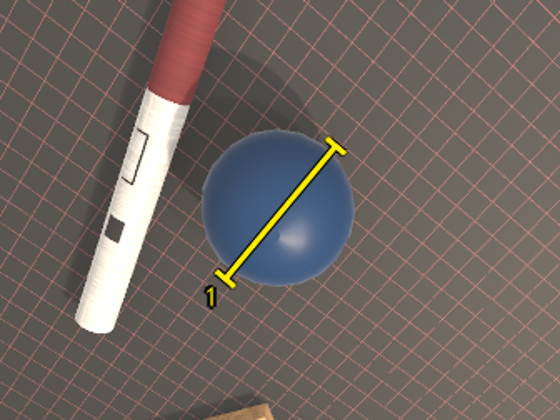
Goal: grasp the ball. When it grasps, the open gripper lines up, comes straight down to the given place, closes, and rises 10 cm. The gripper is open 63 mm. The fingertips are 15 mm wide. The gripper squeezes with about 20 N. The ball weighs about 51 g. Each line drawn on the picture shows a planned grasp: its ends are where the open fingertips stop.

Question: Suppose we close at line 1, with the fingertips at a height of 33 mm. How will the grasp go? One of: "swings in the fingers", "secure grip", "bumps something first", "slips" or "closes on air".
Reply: secure grip
